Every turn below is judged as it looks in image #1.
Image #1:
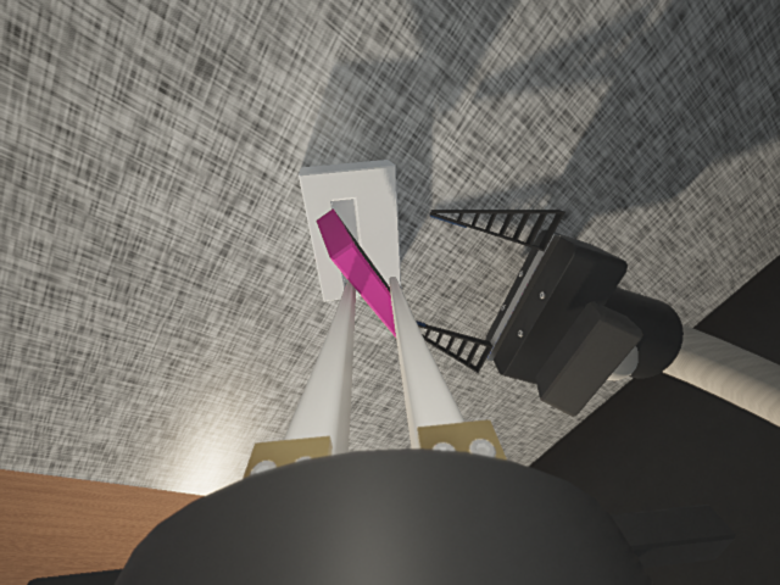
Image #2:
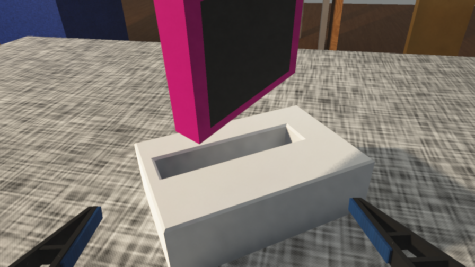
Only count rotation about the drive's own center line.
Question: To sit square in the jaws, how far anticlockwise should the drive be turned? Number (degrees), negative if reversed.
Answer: -27
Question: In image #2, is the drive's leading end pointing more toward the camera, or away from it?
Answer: Away
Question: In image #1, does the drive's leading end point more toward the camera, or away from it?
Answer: Away
